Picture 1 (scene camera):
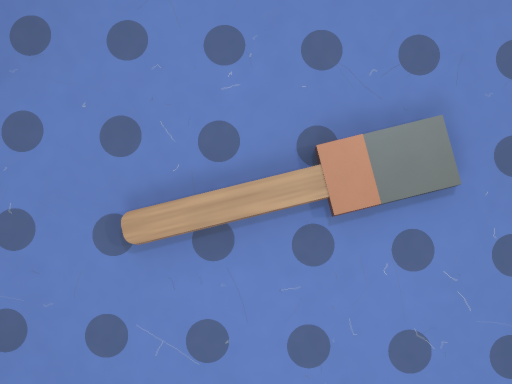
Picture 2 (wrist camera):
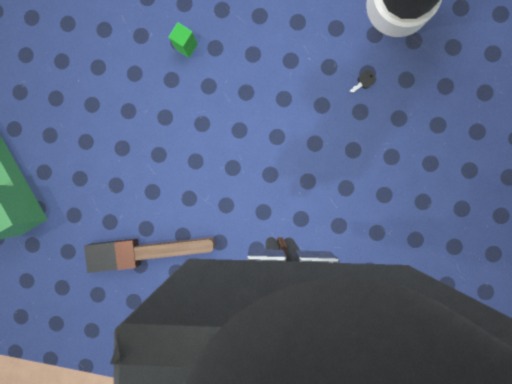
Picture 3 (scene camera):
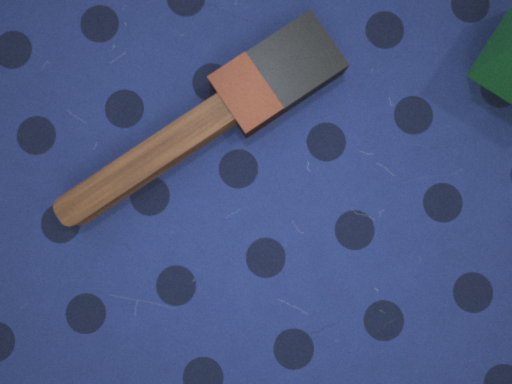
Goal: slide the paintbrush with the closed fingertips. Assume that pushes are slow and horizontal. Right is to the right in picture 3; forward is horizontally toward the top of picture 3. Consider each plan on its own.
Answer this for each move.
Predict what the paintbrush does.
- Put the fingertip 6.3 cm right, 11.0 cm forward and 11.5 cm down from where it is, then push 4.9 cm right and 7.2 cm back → It slides, and turns counterclockwise by about 35° (seen from above).
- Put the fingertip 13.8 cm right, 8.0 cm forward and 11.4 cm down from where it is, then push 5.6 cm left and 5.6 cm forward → It slides, and turns clockwise by about 40° (seen from above).
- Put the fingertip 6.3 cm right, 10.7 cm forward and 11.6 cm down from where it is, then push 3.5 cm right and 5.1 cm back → It slides, and turns counterclockwise by about 25° (seen from above).
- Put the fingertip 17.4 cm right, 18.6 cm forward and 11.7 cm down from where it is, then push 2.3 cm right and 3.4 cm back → It slides, and turns clockwise by about 15° (seen from above).
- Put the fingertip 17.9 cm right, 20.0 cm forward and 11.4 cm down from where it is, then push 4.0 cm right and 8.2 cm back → It slides, and turns clockwise by about 40° (seen from above).
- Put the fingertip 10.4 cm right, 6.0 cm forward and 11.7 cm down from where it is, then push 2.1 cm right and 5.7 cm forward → It slides, and turns clockwise by about 20° (seen from above).
